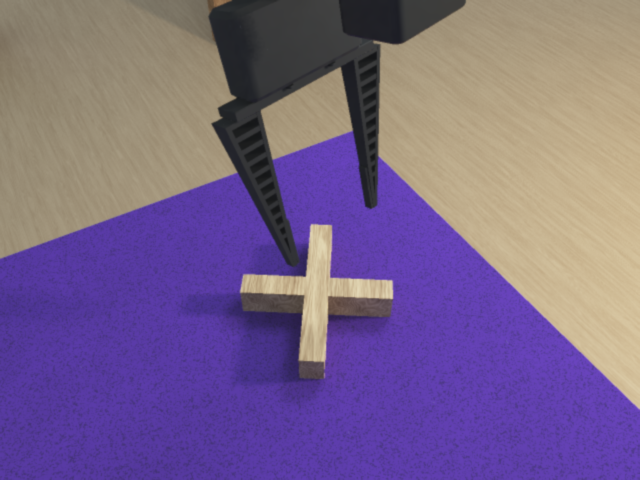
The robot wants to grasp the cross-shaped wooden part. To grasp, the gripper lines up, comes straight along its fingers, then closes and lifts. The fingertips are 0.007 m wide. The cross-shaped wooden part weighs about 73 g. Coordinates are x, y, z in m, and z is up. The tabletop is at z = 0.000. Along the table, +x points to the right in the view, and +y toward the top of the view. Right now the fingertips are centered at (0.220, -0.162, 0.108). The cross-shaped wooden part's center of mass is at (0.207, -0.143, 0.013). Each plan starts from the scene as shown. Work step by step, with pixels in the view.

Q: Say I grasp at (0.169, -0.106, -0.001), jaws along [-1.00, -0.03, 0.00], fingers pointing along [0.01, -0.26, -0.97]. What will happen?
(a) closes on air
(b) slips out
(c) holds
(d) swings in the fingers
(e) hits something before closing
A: Open fingertips: (235, 272) and (314, 271)
Their height above the table: -0.001 m
Way in: a finger hits the cross-shaped wooden part at (317, 242).
Answer: e

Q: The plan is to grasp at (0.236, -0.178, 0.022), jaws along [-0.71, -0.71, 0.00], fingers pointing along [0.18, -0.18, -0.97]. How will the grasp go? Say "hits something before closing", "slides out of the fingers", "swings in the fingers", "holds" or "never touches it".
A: Open fingertips: (320, 351) and (382, 297)
Their height above the table: 0.022 m
Way in: a finger hits the cross-shaped wooden part at (381, 291).
Answer: hits something before closing
